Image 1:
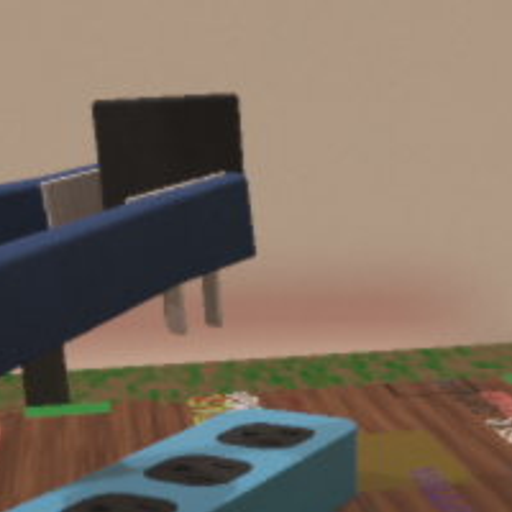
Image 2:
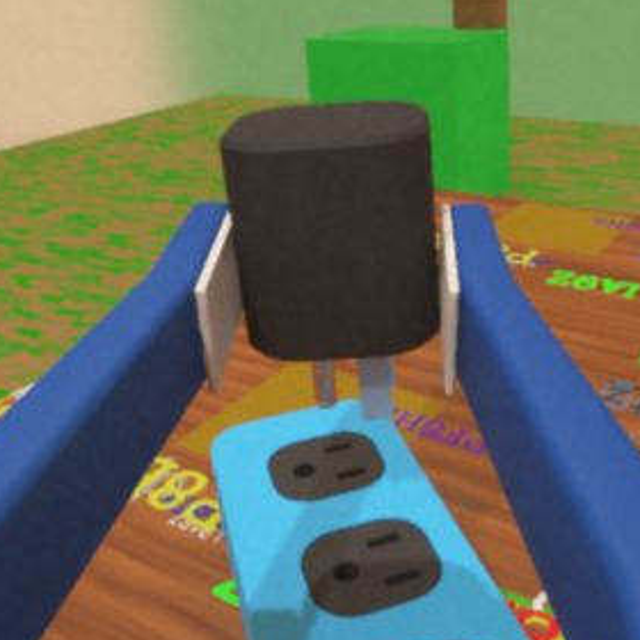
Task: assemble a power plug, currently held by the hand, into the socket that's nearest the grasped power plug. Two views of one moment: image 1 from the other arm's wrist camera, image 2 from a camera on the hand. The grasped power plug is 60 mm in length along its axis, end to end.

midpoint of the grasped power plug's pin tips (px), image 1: (185, 328)
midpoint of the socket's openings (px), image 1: (198, 469)
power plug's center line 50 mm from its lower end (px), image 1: (168, 138)
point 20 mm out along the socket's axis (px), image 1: (194, 404)
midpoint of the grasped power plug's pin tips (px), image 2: (354, 402)
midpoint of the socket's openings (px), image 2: (370, 563)
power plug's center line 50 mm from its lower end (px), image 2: (331, 173)
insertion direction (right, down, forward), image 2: [0.05, 0.94, 0.33]
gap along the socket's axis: 42.2 mm
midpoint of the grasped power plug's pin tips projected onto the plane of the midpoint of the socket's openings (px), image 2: (367, 565)
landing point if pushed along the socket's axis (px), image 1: (195, 469)
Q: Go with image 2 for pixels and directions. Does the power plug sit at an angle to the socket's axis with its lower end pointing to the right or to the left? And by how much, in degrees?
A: right, 1°
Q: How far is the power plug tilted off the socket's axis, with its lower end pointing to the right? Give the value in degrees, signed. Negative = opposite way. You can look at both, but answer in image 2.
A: 1
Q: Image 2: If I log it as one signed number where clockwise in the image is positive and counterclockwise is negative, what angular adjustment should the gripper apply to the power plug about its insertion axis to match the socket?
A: -20°
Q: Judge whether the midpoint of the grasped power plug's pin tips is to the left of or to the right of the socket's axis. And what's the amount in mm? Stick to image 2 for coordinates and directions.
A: left, 0.9 mm
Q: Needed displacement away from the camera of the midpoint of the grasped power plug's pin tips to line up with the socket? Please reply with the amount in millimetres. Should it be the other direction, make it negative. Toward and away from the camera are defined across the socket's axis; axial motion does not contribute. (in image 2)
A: 0.5
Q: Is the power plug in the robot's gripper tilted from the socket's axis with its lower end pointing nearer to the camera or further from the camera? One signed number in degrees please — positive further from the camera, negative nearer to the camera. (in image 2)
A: 1
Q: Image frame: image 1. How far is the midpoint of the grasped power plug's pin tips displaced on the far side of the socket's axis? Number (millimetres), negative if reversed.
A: 0.3
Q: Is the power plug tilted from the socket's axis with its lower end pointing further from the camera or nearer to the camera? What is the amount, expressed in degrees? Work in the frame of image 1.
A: 0°
